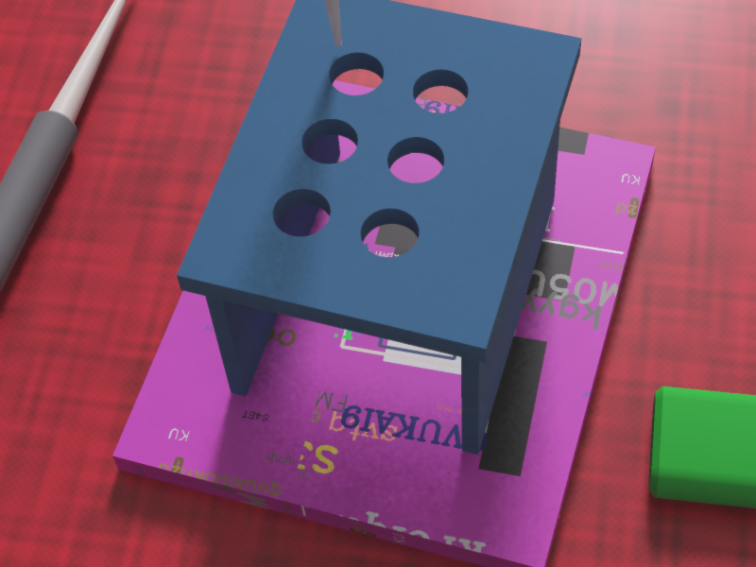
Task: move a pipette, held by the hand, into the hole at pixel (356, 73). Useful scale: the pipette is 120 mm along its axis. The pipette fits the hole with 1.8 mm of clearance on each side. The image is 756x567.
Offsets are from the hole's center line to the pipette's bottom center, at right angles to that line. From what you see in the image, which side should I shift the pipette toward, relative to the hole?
The right
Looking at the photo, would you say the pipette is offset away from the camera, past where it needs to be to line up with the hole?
Yes
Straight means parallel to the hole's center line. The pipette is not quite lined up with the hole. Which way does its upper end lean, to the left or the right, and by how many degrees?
To the left, 2°
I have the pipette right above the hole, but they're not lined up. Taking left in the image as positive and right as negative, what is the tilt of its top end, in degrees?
2°
